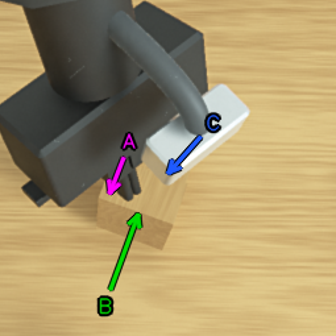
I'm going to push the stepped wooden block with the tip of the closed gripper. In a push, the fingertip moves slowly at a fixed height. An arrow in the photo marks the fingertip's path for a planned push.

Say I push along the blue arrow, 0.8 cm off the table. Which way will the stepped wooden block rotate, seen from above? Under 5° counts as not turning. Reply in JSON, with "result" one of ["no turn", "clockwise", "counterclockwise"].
{"result": "no turn"}
